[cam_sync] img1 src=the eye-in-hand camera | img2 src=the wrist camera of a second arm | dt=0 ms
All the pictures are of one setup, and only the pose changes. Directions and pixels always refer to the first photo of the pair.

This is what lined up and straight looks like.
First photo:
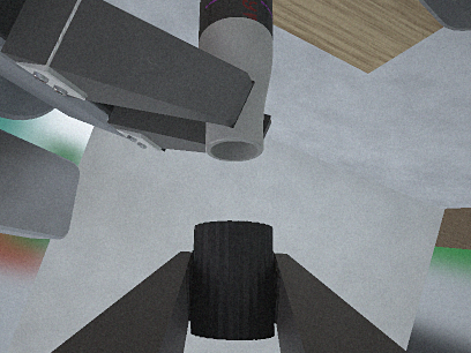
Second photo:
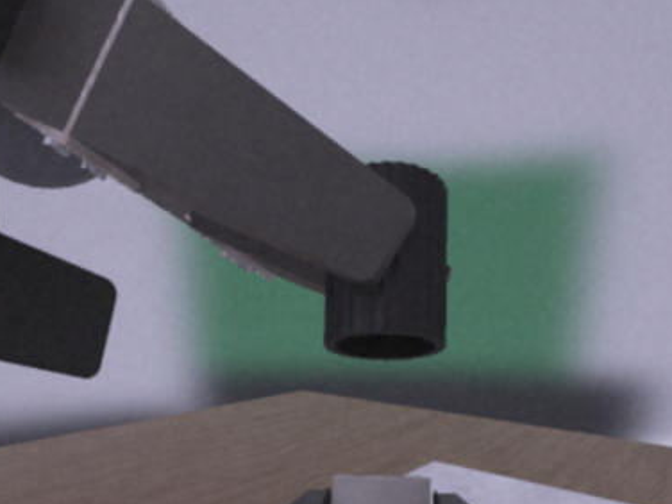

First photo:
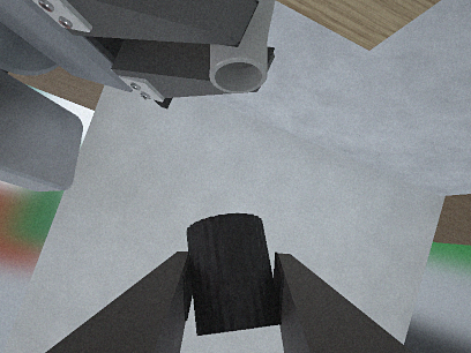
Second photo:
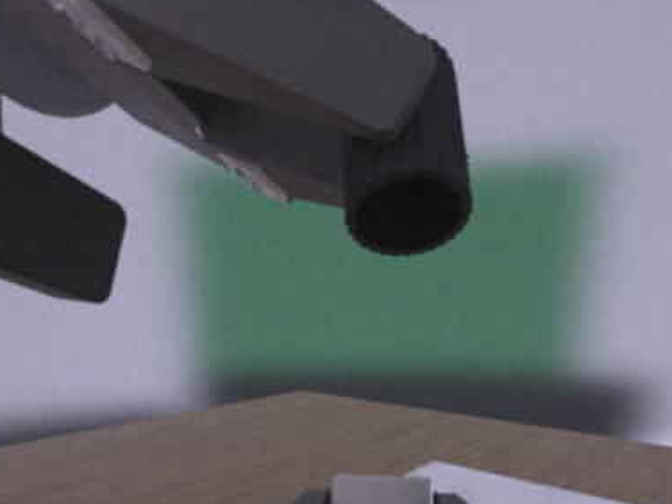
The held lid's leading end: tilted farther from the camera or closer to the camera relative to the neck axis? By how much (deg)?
8° farther
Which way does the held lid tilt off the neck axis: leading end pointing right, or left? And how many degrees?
9° left

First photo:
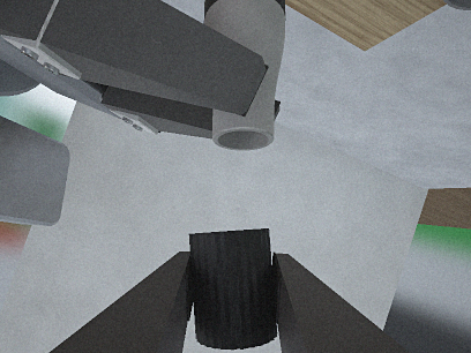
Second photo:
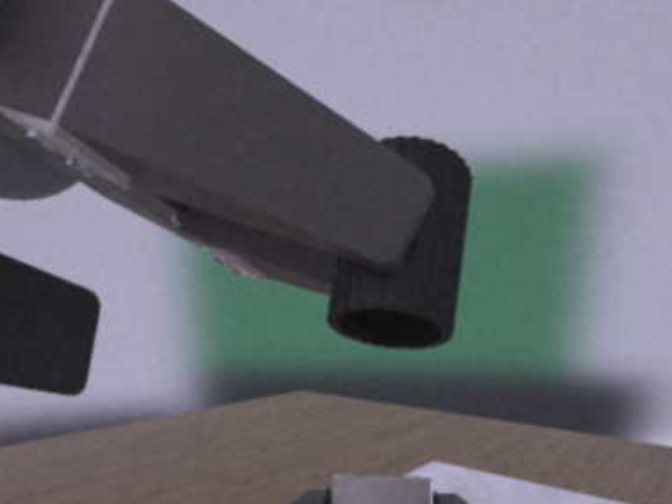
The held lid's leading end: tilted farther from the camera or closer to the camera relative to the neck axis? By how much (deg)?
5° closer
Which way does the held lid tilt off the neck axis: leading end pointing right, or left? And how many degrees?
5° left

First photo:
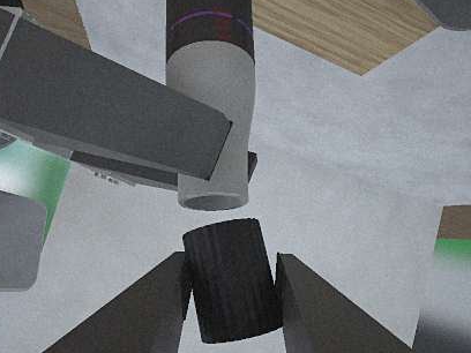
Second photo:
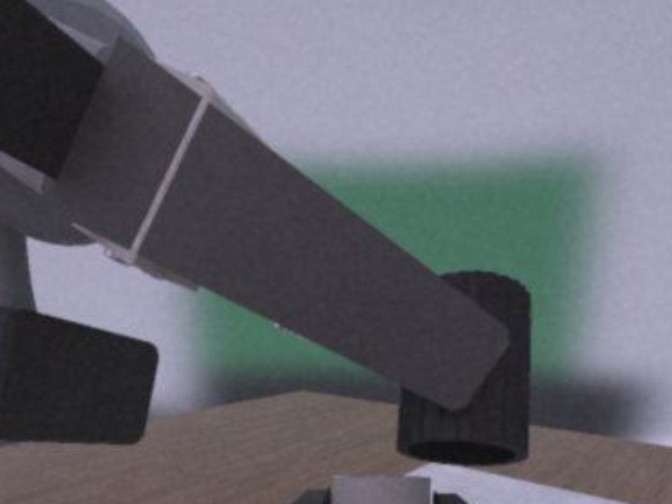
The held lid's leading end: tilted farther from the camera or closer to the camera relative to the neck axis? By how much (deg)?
0°
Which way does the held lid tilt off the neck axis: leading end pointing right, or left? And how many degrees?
10° left
